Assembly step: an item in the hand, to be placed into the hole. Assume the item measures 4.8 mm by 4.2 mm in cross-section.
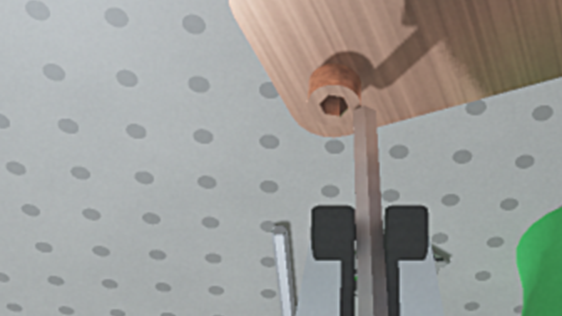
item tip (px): (364, 115)
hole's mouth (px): (334, 106)
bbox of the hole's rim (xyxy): [320, 95, 347, 116]
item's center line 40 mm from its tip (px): (371, 283)
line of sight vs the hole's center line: 40.7°
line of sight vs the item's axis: 37.4°
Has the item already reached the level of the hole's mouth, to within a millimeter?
yes
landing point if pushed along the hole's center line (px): (364, 114)
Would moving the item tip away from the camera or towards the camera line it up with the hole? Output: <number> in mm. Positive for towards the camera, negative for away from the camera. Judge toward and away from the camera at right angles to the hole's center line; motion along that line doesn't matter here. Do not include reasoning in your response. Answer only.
1.7
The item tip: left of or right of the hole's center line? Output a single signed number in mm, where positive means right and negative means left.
5.5
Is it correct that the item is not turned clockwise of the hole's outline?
No
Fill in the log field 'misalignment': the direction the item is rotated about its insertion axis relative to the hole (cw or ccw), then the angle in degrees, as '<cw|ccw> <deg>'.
cw 19.9
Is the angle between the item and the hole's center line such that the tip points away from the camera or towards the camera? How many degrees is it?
away, 4.0°
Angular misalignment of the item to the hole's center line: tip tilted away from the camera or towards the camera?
away
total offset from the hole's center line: 5.8 mm
